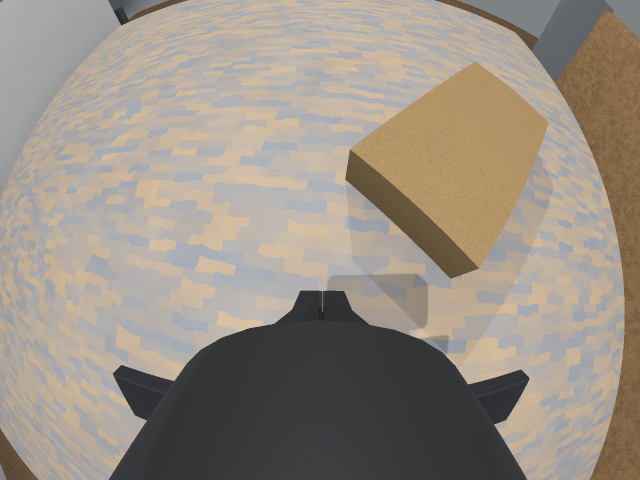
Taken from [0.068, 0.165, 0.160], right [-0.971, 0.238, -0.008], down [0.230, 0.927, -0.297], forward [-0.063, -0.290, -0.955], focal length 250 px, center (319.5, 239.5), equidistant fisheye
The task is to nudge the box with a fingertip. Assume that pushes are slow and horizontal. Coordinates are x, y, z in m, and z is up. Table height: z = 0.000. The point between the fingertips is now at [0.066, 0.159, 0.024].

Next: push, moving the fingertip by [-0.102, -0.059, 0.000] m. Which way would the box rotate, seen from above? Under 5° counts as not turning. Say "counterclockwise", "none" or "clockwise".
none
